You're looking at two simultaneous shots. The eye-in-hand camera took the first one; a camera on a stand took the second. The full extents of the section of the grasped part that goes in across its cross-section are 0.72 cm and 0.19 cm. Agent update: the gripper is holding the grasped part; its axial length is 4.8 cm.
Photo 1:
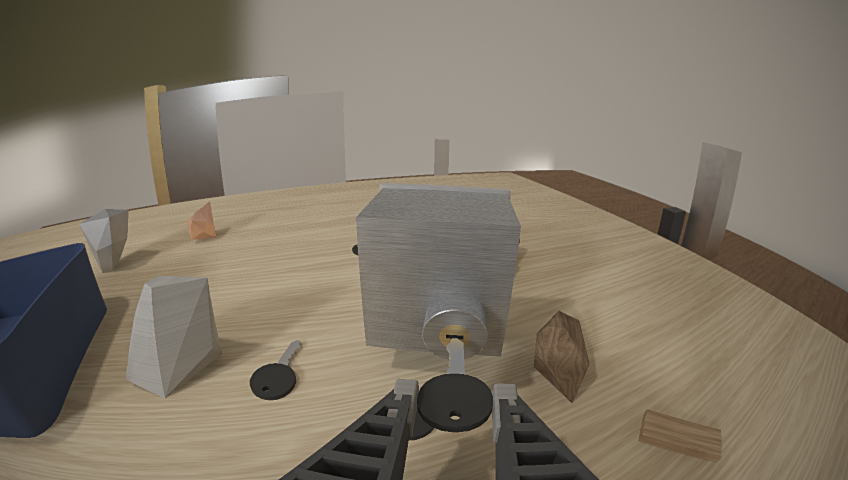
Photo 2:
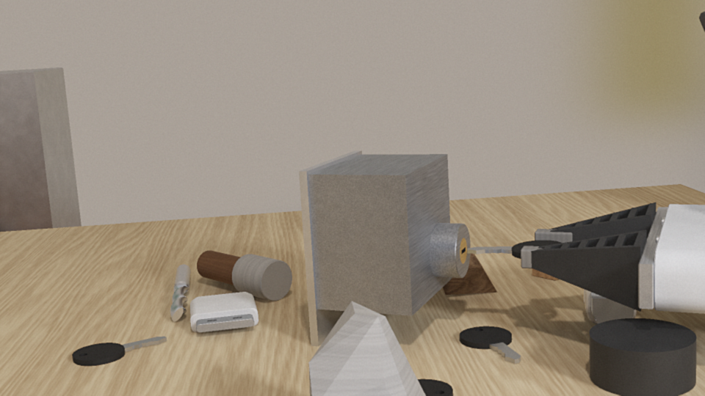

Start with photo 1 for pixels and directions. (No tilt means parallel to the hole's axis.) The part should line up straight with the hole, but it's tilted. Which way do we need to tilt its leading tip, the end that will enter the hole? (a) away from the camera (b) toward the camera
b
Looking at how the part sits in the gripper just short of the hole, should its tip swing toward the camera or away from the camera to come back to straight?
Its tip should swing 3° toward the camera.
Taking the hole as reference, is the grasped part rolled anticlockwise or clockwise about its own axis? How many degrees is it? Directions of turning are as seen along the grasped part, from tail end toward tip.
2 degrees anticlockwise
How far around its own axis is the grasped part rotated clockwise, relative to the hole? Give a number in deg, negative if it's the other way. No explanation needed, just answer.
-2
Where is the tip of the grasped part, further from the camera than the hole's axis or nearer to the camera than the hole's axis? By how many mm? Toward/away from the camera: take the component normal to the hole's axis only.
0.1 mm nearer
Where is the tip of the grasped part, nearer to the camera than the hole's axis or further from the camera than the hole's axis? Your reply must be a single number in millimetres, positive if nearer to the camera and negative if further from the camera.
0.1
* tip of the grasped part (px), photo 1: (454, 340)
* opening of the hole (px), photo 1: (454, 337)
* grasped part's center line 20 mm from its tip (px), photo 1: (454, 371)
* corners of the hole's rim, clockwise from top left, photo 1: (446, 334), (463, 335), (463, 339), (445, 338)
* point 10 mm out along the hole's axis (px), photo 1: (453, 352)
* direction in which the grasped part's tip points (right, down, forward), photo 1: [0.07, -0.34, 0.94]
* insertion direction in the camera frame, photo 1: [0.11, -0.38, 0.92]
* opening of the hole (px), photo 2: (463, 250)
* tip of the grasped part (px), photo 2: (467, 250)
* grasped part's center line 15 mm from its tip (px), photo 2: (497, 250)
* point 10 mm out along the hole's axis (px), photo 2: (482, 251)
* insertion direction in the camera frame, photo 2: [-0.92, -0.02, 0.39]
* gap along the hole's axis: 2.4 mm
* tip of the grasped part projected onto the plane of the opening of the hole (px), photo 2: (463, 250)
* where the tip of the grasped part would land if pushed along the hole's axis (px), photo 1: (454, 336)
